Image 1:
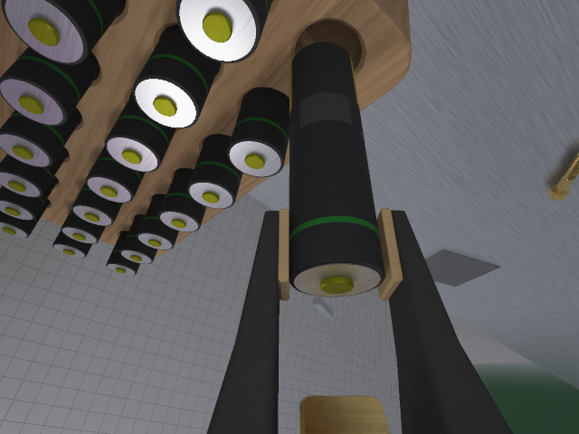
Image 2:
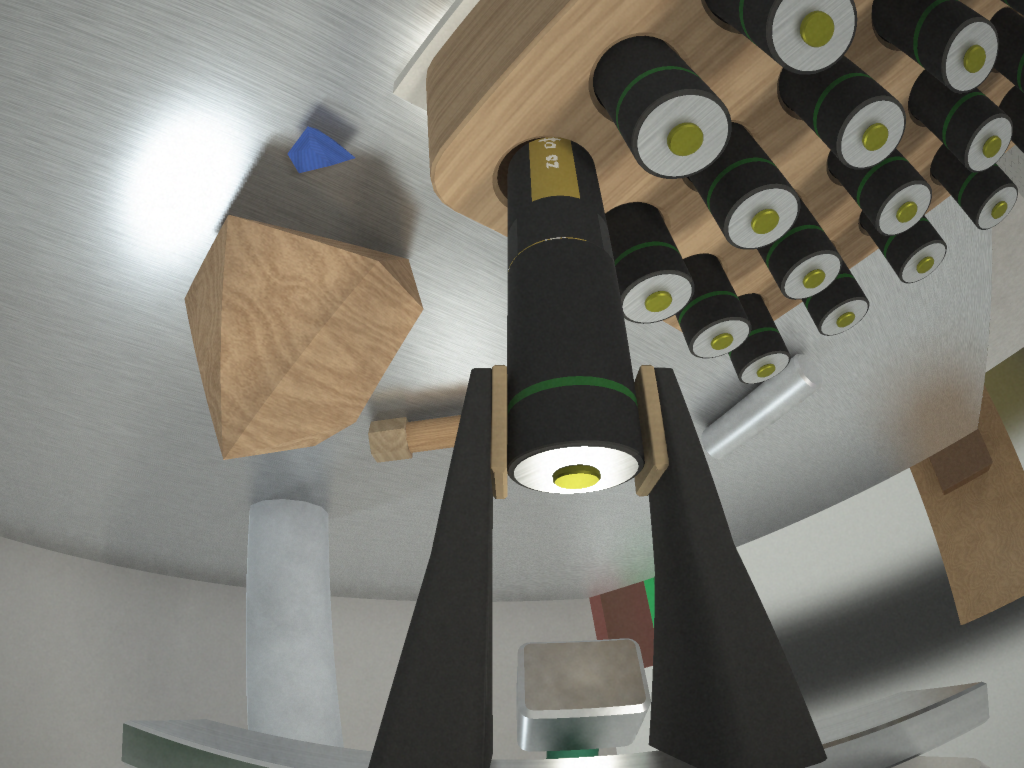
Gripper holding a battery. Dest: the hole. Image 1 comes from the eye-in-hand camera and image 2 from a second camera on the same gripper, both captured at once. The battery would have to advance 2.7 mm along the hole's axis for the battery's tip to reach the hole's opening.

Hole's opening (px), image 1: (327, 55)
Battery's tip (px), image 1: (321, 70)
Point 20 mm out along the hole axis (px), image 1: (320, 102)
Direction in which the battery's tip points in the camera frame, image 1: [0.00, -0.85, 0.53]
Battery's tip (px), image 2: (551, 172)
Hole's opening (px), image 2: (542, 177)
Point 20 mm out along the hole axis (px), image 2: (561, 238)
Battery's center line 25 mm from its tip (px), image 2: (559, 255)
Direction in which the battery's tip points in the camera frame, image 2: [0.00, -0.85, 0.53]
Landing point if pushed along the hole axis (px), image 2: (549, 165)
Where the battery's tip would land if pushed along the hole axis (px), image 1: (321, 65)
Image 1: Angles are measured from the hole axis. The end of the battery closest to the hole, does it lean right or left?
It leans left.
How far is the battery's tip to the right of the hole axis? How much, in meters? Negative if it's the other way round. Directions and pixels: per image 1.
-0.001
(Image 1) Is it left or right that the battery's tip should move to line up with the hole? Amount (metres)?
0.001 m right
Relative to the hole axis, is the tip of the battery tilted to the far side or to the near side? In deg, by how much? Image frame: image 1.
1 deg to the far side
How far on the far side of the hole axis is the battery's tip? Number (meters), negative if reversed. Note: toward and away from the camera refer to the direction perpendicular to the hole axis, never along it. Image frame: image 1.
0.003
